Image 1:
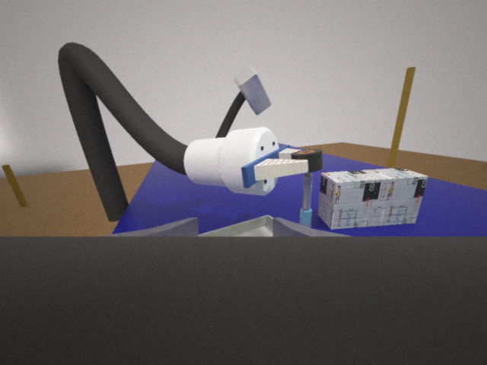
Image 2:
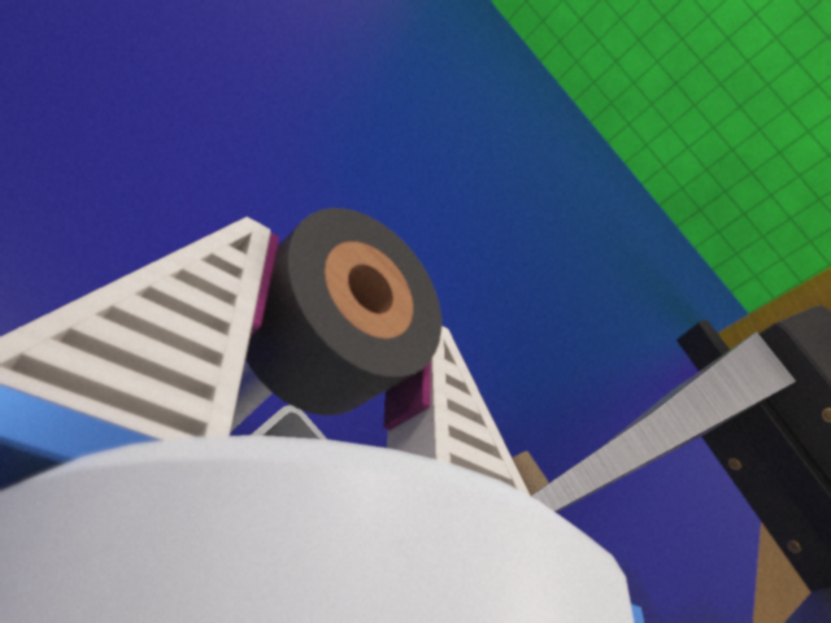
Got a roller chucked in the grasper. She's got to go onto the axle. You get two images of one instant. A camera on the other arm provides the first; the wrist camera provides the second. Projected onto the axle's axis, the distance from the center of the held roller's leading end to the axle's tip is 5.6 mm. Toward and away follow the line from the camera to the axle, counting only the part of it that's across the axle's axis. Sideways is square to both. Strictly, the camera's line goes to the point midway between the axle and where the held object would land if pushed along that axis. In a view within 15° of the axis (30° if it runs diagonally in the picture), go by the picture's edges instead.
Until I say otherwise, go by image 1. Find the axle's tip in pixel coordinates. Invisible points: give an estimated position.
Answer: [308, 173]

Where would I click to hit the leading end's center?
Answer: [307, 169]

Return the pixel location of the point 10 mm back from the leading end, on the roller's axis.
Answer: [306, 160]

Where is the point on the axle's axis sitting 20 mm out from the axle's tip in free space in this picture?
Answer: [309, 156]

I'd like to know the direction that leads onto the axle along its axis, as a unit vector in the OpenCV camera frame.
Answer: [0.05, 0.94, 0.33]

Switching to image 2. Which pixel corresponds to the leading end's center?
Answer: [310, 335]

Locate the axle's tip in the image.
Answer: [290, 344]

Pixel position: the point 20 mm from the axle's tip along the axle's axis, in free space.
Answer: [349, 285]

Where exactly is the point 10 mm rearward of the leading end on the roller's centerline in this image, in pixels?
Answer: [340, 312]

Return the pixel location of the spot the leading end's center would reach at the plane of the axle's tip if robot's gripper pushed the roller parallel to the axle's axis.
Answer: [295, 350]

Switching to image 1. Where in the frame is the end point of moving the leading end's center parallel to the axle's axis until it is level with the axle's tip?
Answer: [307, 173]

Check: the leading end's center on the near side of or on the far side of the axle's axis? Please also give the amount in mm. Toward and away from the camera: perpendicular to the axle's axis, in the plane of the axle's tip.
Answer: 1.0 mm to the near side

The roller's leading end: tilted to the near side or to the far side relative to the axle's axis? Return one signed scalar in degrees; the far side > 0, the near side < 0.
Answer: -1

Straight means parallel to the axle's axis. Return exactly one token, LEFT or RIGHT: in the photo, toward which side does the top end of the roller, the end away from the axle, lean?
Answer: LEFT
